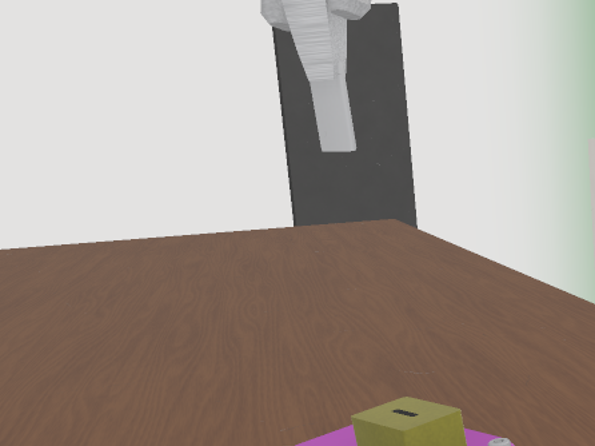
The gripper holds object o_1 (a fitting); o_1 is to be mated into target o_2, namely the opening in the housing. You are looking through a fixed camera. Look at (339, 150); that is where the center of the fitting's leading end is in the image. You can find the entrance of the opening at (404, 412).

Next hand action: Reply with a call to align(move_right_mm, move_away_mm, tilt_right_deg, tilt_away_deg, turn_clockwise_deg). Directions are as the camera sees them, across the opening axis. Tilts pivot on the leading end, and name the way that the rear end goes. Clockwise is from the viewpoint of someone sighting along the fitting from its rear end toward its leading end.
align(2.6, 2.9, -2, 3, 16)
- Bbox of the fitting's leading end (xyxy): [322, 149, 356, 151]
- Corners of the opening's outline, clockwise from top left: (390, 411), (397, 408), (419, 414), (412, 417)
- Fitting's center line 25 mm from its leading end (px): (316, 17)
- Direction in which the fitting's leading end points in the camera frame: [0.11, 0.93, 0.35]
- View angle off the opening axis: 74 degrees
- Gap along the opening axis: 5.6 cm
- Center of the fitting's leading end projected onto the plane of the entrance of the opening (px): (393, 419)
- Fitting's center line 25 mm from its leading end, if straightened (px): (312, 18)
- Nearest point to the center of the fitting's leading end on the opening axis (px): (352, 147)
